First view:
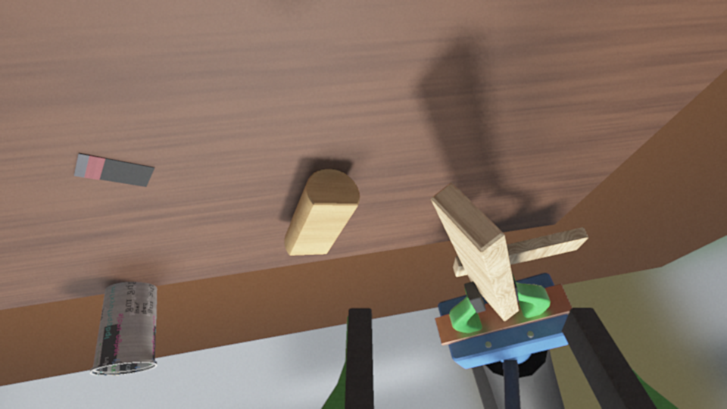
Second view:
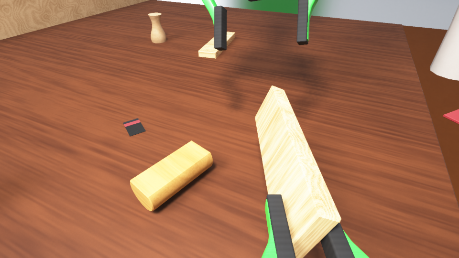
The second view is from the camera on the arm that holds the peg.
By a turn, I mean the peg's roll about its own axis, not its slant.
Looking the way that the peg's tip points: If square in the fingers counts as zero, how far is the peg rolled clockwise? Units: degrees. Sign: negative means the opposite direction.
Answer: 22
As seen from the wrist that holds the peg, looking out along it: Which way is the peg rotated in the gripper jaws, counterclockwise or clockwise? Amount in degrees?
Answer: 22° clockwise
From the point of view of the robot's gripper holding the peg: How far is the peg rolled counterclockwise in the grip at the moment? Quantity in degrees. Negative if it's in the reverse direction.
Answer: -22
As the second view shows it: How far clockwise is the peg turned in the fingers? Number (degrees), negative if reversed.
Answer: 22
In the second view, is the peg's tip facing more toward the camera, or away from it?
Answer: away
